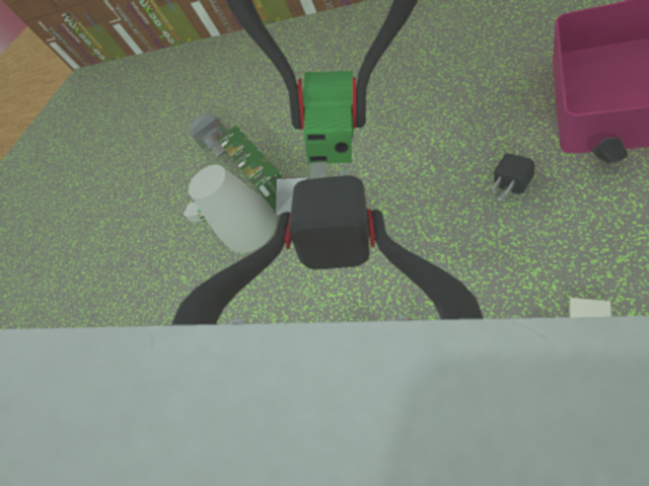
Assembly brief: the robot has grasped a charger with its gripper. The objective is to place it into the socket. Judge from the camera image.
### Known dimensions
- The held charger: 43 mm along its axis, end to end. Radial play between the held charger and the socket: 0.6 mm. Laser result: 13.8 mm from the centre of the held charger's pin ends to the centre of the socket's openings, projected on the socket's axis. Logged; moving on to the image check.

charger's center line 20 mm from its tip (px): [331, 206]
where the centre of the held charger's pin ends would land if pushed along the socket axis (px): [332, 152]

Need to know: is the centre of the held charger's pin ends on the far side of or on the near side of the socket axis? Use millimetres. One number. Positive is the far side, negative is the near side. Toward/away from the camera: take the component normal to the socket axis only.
2

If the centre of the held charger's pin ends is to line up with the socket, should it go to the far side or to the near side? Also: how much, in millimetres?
2 mm to the near side
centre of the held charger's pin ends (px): [332, 173]

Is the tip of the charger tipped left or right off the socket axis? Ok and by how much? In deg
0.7° right
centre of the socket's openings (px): [328, 148]
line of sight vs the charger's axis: 41.3°

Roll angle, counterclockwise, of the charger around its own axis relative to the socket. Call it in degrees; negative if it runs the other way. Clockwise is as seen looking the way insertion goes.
6.3

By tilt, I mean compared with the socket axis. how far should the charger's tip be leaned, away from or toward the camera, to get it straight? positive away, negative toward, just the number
-2.8°

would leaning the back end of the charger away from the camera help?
yes
